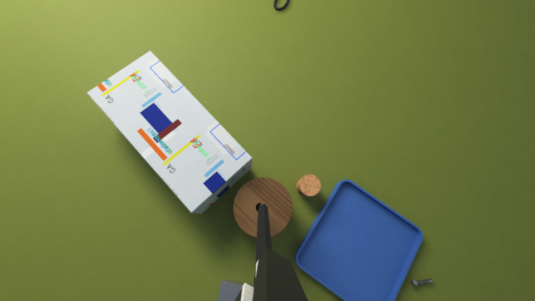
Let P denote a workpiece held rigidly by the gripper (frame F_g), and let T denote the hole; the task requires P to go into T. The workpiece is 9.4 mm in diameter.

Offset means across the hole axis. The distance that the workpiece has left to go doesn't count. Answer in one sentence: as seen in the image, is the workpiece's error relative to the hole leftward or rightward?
Its error is rightward.

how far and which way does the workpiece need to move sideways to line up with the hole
1.6 mm left

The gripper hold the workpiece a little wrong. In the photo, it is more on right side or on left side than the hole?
Right side

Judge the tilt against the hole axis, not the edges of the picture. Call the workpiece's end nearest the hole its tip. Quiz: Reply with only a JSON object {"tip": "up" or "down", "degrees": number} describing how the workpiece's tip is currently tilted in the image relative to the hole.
{"tip": "up", "degrees": 17}

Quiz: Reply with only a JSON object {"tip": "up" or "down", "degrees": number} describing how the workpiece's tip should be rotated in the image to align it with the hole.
{"tip": "down", "degrees": 17}

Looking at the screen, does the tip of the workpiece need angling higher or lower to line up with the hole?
Lower

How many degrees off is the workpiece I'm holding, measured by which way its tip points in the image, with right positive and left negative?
3°

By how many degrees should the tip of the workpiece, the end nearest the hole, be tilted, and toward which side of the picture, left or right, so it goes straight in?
3° to the left

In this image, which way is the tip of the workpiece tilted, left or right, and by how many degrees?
Right, 3 degrees

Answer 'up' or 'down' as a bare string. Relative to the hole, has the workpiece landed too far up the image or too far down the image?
up
